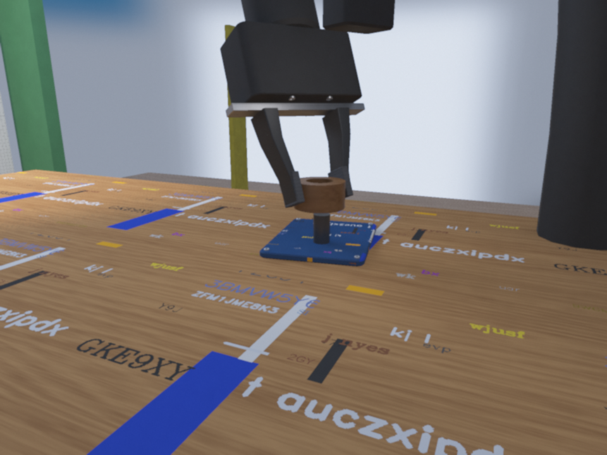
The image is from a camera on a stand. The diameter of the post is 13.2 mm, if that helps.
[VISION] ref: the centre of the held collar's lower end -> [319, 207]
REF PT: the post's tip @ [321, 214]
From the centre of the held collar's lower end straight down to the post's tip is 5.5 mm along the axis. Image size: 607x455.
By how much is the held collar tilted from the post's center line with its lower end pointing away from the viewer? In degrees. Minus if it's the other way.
0
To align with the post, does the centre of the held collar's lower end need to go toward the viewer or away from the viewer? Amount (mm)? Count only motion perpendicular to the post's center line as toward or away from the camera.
Unclear from this view: probably between 9 mm toward and 5 mm away. A closer look or another angle would help.
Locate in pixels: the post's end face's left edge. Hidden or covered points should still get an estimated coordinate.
[313, 213]
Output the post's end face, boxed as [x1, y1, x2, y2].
[313, 212, 330, 216]
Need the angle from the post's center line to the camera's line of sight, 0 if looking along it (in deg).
76°
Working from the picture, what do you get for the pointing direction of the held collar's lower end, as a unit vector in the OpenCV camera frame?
[0.00, 0.96, 0.27]
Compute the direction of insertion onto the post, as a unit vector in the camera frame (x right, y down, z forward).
[0.00, 0.96, 0.27]
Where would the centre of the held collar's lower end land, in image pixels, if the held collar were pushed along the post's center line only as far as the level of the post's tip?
[319, 214]
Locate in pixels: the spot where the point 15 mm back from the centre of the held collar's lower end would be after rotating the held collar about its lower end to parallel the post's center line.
[319, 188]
